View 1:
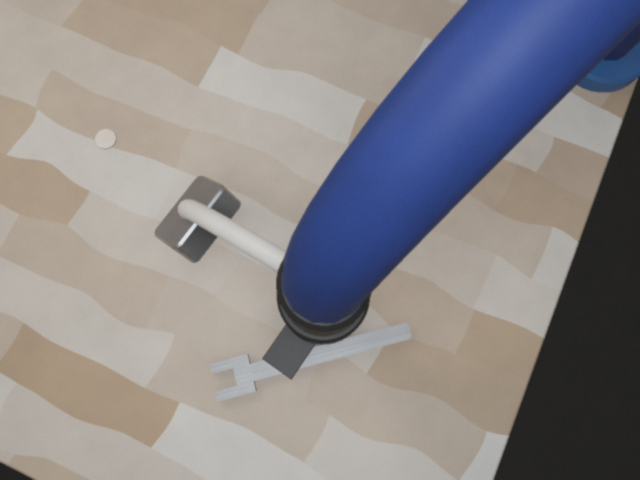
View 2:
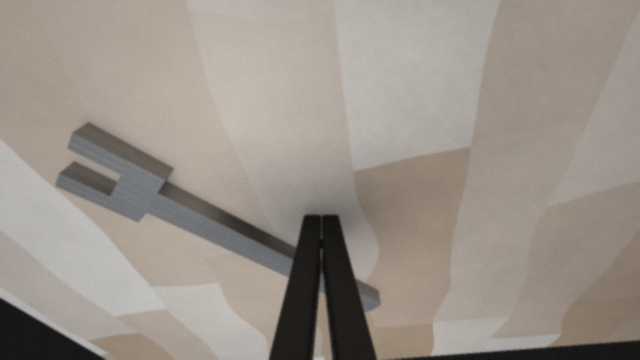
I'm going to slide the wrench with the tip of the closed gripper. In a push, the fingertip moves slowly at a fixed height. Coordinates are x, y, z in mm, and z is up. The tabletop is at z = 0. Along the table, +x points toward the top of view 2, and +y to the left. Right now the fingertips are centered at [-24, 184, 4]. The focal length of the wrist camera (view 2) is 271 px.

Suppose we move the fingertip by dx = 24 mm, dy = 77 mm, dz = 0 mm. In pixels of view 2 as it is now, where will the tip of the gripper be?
[148, 193]

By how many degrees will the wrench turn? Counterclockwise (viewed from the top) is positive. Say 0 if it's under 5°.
10
